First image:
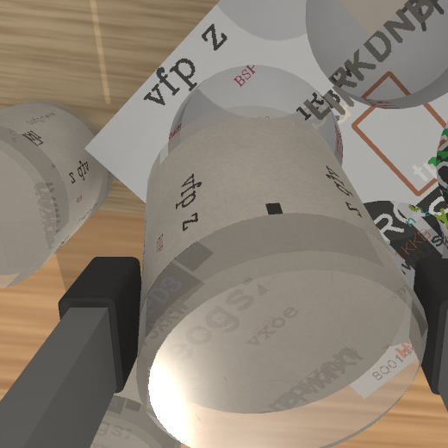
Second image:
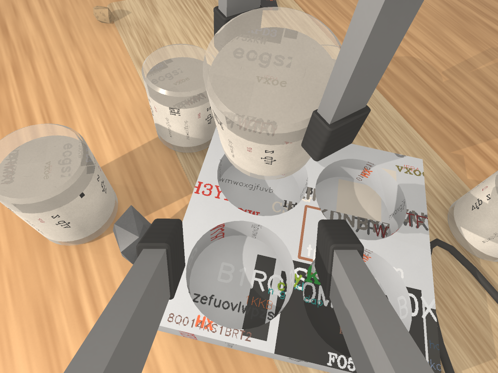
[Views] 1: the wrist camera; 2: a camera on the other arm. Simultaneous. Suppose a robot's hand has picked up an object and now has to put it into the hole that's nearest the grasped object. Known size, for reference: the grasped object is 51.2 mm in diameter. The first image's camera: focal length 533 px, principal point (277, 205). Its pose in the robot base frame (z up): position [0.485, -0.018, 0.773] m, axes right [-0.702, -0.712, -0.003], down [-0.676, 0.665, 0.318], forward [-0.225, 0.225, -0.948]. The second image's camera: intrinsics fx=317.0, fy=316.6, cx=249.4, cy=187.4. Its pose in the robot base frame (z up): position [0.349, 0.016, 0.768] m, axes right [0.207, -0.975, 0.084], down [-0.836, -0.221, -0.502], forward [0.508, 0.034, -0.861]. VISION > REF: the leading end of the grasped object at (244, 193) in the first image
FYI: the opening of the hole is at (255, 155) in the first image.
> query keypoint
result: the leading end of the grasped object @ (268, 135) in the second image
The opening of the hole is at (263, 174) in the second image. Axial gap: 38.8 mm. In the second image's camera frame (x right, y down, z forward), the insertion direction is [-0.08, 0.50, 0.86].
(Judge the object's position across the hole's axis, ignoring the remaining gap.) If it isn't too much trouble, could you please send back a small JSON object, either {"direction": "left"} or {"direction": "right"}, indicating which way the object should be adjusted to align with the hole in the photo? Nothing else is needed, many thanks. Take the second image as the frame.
{"direction": "right"}
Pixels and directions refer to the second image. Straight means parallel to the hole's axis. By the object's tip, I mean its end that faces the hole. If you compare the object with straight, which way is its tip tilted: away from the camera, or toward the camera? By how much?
Away from the camera, 17 degrees
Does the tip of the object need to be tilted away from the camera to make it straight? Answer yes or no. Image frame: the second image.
no
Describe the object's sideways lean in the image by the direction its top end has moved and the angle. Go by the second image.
Left, 2°
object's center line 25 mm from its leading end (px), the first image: (258, 248)
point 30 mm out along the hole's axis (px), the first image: (251, 179)
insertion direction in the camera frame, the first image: [0.00, -0.32, 0.95]
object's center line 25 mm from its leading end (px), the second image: (270, 113)
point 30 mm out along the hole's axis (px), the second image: (269, 145)
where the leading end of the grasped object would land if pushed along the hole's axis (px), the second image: (260, 174)
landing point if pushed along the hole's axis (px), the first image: (251, 158)
